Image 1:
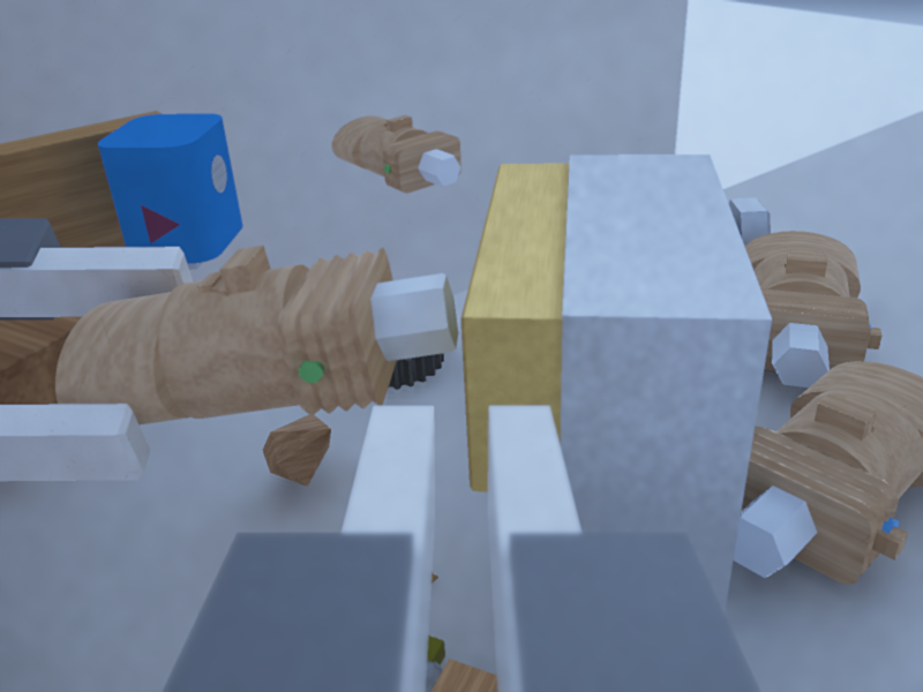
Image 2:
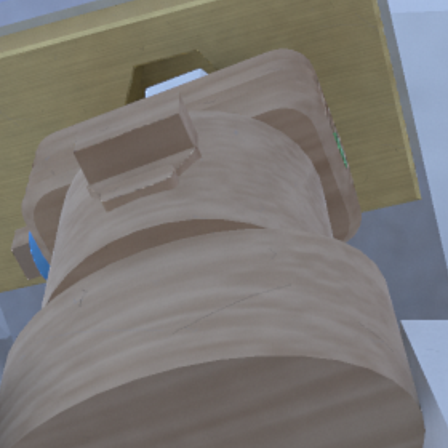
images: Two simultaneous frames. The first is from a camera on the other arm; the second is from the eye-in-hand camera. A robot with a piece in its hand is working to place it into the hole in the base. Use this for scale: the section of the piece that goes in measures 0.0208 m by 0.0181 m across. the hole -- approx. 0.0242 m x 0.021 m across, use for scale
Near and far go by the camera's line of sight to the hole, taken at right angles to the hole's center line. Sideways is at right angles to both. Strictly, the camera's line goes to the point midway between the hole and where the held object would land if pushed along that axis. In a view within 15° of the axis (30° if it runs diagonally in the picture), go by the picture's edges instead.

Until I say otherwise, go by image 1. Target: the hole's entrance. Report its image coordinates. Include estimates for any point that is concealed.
(482, 307)
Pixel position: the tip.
(451, 311)
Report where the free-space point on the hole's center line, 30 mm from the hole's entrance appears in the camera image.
(370, 305)
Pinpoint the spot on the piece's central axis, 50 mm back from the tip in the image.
(269, 339)
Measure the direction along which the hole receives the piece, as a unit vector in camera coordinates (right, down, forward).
[0.99, 0.02, -0.13]
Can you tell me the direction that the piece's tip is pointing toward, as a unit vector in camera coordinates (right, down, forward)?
[0.98, -0.14, -0.14]
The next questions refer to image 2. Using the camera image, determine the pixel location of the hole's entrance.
(181, 111)
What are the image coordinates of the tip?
(191, 119)
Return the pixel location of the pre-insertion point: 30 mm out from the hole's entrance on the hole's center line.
(159, 163)
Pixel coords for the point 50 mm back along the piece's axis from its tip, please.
(191, 259)
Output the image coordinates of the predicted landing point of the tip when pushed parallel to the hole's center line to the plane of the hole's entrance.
(196, 107)
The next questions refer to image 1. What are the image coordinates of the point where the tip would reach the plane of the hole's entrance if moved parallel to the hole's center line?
(481, 312)
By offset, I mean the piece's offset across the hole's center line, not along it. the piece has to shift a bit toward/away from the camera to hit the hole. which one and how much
away, 2.8 mm
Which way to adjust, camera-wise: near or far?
Far.
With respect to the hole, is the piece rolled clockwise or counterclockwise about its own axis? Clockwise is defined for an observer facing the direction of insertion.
Counterclockwise
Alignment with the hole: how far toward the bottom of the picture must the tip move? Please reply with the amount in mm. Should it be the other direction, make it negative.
-1.4
